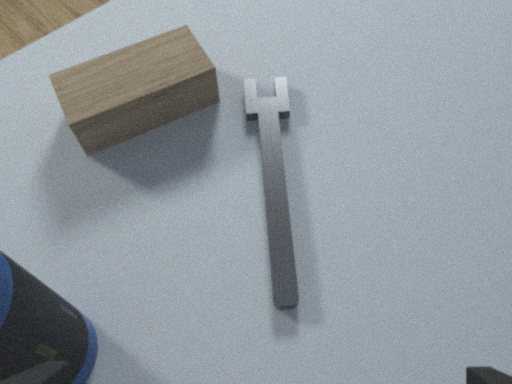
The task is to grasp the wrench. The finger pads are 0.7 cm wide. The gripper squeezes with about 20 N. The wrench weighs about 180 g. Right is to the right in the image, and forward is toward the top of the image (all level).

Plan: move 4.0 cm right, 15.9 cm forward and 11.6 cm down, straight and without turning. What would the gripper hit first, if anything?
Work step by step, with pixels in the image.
Path of the gripper's tip: (266, 374) to (324, 145)
Height above the table: 12.5 cm to 0.9 cm
Nothing is in the way.
Answer: Nothing

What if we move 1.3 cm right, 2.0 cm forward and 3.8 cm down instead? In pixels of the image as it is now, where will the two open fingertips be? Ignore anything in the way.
(158, 328) and (449, 332)
